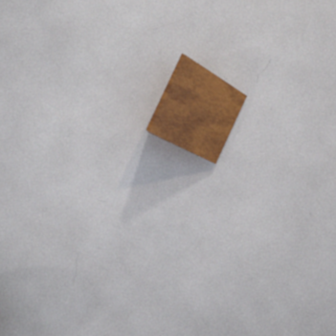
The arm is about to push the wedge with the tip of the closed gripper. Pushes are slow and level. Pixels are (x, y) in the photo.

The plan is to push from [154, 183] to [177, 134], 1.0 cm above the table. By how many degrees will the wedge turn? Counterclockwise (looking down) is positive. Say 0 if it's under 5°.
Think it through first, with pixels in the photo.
In the photo, it goes mostly up.
The center of mass is at [189, 108].
The push's line passes through the center of mass.
Pushing up, through the center of mass, slides it with almost no turn.
Answer: 0
